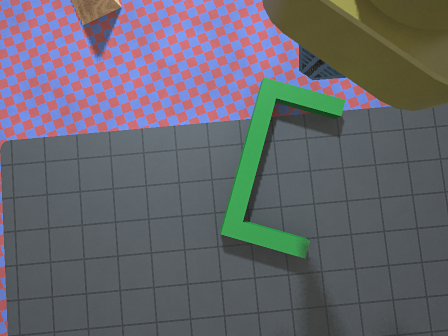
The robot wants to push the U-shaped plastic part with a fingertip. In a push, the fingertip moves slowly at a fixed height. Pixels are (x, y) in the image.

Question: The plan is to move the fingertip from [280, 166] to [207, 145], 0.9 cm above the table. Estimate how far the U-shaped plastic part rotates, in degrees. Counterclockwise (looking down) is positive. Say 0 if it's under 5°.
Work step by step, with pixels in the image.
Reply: In the image, it goes mostly left.
The center of mass is at [268, 162].
The push's line passes through the center of mass.
Pushing left, through the center of mass, slides it with almost no turn.
Answer: 0
